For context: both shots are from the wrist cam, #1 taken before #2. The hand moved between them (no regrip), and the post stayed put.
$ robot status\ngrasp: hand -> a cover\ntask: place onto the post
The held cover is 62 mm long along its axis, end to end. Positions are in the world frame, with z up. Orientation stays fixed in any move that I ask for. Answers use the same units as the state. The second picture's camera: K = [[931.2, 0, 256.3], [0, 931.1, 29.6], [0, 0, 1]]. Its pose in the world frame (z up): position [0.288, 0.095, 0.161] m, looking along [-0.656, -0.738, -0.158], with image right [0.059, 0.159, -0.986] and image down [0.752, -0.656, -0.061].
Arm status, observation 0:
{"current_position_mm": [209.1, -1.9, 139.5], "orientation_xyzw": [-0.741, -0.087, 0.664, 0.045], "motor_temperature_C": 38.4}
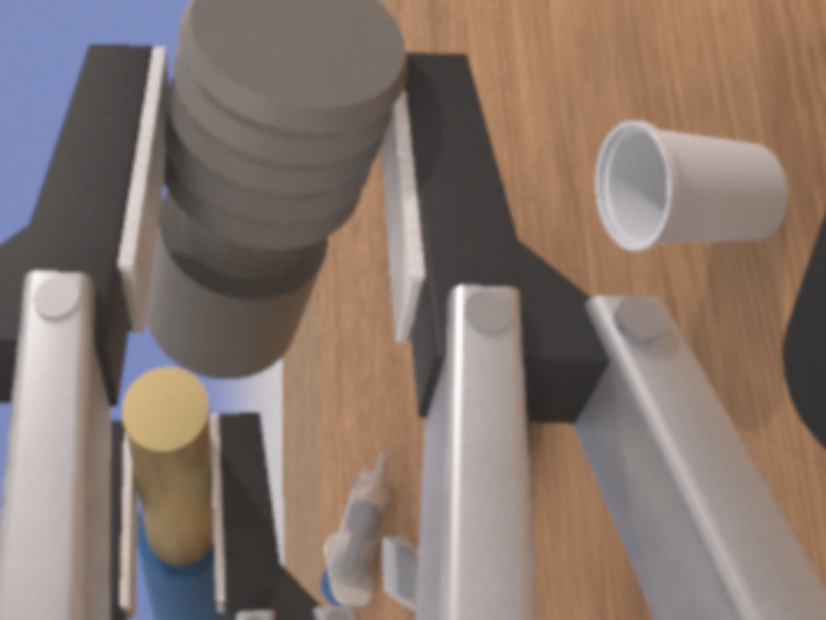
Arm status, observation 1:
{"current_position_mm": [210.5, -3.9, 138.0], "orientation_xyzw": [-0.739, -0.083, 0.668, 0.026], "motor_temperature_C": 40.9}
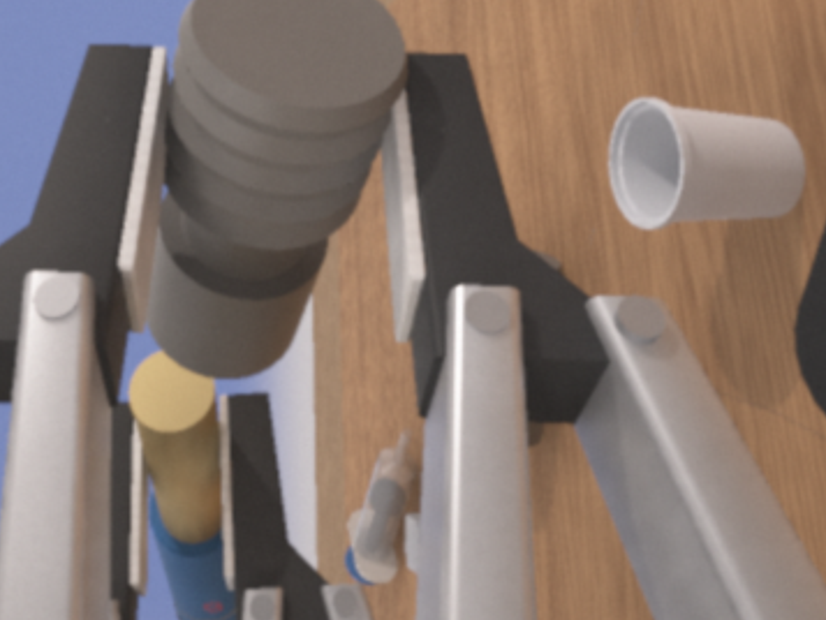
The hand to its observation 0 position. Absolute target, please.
[209.1, -1.9, 139.5]
